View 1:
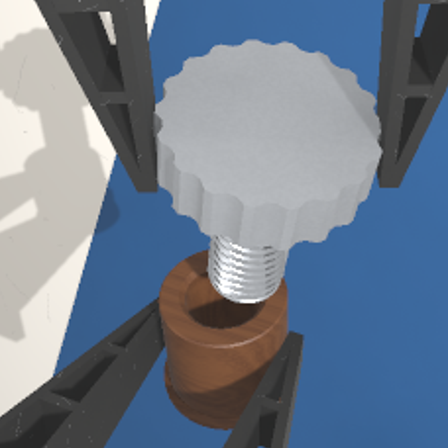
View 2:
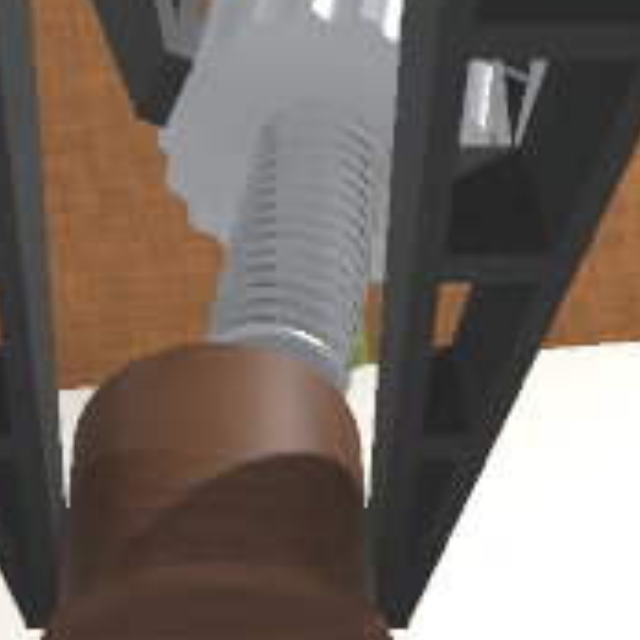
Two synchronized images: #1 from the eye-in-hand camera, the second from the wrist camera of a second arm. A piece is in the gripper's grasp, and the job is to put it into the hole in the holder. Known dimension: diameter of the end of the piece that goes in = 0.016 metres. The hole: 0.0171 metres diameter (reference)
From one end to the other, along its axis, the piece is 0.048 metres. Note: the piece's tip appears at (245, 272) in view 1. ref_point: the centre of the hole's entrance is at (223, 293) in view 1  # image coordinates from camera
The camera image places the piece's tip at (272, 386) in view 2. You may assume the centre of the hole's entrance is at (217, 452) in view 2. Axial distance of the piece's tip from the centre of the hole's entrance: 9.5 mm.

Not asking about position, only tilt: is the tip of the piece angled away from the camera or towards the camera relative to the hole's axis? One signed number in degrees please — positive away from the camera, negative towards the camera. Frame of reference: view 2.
5
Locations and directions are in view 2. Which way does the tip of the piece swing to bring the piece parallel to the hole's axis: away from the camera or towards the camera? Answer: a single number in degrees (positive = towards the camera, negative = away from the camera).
5
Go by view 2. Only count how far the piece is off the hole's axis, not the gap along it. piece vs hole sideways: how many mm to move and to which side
5.7 mm, left
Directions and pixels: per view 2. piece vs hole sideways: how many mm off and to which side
5.7 mm, right
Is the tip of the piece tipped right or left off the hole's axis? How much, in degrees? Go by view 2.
left, 10°
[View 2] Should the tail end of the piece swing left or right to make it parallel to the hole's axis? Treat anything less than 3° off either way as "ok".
left
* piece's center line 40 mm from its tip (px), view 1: (265, 147)
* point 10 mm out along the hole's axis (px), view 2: (217, 385)
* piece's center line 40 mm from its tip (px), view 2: (324, 141)
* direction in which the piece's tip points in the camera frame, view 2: [-0.17, 0.80, -0.57]
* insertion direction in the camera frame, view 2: [0.00, 0.76, -0.65]
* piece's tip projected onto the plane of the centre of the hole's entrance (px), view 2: (274, 450)
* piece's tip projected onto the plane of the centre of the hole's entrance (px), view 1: (246, 301)
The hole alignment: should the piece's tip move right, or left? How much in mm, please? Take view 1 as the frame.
left, 5.0 mm
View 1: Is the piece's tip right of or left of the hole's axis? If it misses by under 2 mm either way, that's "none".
right
